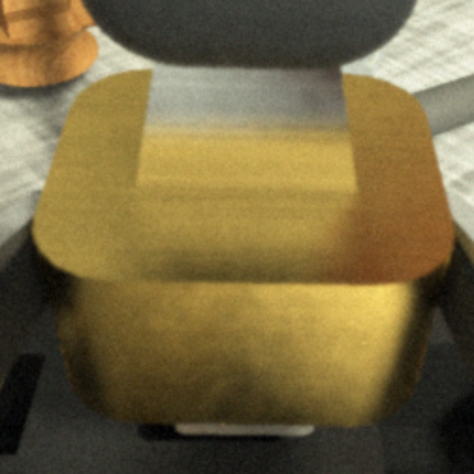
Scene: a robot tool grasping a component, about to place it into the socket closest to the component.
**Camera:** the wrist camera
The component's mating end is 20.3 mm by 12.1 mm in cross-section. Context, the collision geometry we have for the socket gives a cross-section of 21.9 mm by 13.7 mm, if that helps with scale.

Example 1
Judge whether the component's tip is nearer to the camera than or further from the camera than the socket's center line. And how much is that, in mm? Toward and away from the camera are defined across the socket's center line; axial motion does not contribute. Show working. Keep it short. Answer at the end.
Leading end at [245, 400], socket at [214, 402]
Gap along the axis ≈ 0.6 mm
Pushed straight in, it lands at [245, 403]
Its miss has a component of 2.2 px nearer to the camera
Scale that way ≈ 5.35 px/mm
Offset = 2.2 / 5.35 = 0.4 mm
Answer: Nearer, 0.4 mm

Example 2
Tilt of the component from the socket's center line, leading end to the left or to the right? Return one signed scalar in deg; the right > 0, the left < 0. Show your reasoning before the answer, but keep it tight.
Leading end at [245, 400]
50 mm back along its center line: [247, 136]
If it were straight, that would be at [241, 120]
The difference has a component of 4.8 px to the right
At about 9.07 px/mm, that's 4.8 / 9.07 = 0.5 mm
Its back end leans asin(0.5 / 50) = 1° that way, so its leading end points to the left
Answer: -1

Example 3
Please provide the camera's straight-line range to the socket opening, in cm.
12.3 cm

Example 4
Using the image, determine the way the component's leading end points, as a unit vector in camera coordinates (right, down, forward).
[-0.03, 0.74, 0.67]
